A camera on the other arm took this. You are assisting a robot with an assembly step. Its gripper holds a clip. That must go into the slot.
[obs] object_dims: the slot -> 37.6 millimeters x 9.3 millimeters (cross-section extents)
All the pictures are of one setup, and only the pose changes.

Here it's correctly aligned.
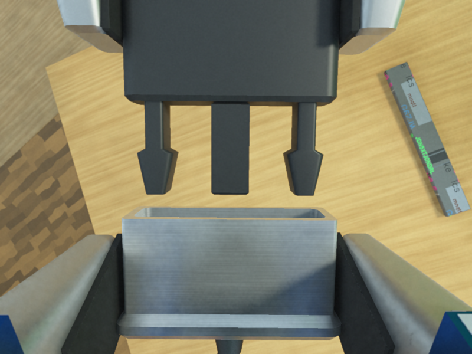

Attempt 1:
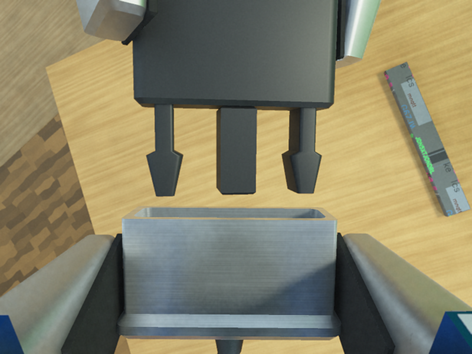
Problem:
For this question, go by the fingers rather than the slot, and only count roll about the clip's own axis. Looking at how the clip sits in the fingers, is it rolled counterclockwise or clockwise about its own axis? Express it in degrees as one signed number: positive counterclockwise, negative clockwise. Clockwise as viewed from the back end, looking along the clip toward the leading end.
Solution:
-22

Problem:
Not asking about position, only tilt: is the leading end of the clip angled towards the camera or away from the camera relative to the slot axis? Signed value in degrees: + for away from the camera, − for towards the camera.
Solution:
0

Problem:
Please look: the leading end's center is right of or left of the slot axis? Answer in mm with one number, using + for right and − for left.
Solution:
1

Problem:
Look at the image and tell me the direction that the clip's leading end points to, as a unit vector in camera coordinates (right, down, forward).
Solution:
[-0.01, 0.99, 0.11]

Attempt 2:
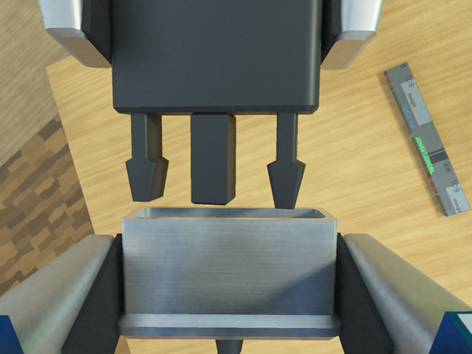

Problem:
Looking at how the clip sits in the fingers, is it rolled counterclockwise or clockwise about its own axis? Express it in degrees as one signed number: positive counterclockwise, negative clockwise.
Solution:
-12

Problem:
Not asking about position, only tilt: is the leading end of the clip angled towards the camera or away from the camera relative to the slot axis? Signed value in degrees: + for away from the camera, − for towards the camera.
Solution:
0

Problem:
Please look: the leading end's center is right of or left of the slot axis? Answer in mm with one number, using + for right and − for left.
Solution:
-3

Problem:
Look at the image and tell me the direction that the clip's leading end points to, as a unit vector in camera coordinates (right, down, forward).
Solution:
[-0.01, 0.99, 0.11]

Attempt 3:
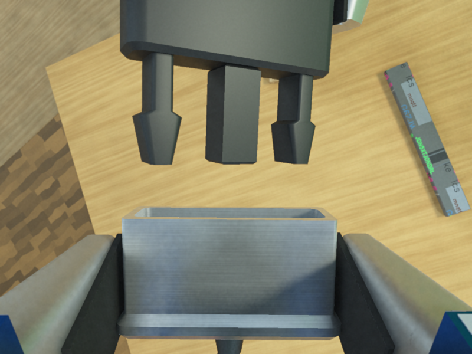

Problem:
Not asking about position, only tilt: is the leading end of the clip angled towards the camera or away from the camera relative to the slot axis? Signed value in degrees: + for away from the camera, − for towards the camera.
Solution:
1

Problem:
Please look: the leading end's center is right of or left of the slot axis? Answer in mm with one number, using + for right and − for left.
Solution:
0

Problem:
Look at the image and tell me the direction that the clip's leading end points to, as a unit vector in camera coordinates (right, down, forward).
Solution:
[-0.04, 0.99, 0.12]

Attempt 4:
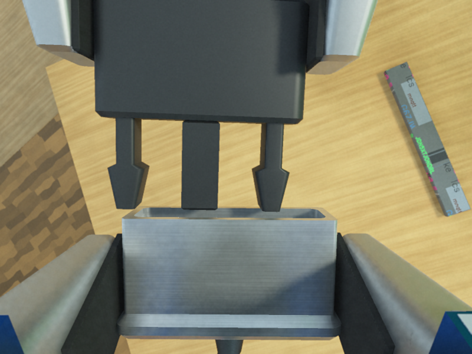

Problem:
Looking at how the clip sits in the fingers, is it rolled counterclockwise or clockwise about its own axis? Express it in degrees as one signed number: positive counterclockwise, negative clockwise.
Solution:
4

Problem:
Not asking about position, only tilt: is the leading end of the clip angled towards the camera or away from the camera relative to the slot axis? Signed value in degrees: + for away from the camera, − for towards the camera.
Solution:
1

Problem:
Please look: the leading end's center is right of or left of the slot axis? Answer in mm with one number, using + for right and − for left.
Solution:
-6

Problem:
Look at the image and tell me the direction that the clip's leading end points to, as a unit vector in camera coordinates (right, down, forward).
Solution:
[-0.03, 0.99, 0.12]

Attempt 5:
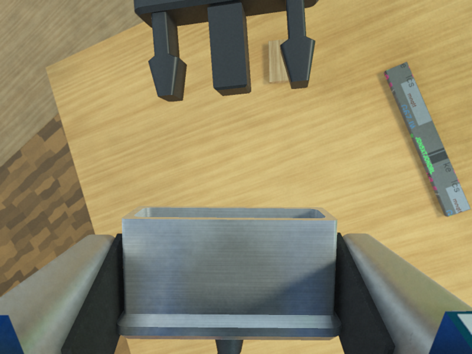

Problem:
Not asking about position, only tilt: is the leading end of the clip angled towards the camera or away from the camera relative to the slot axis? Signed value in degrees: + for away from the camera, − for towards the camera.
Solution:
-4

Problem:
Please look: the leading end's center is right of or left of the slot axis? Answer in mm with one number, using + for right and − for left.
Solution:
0

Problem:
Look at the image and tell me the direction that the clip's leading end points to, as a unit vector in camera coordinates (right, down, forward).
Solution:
[0.07, 1.00, 0.04]

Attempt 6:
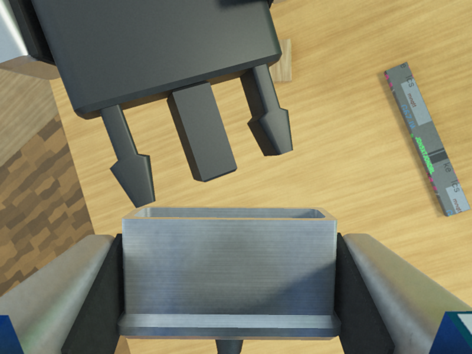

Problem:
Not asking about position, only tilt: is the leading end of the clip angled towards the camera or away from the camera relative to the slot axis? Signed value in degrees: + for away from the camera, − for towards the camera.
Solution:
1

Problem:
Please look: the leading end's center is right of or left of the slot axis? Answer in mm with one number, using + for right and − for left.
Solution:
-3

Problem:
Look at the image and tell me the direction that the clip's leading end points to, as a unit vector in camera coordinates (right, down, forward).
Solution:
[0.31, 0.94, 0.14]

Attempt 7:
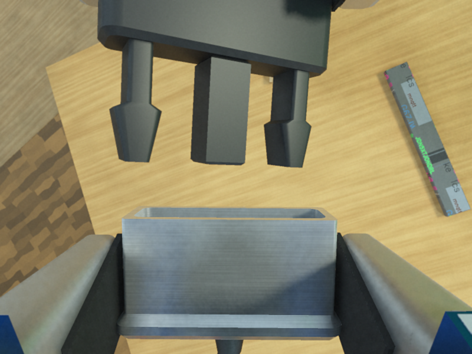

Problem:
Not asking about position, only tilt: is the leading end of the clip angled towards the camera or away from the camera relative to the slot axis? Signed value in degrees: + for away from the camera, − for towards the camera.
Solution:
-1

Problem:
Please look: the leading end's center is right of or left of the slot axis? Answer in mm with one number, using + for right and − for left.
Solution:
-3

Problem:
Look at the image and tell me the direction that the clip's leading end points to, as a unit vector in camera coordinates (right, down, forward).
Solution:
[-0.06, 0.99, 0.08]
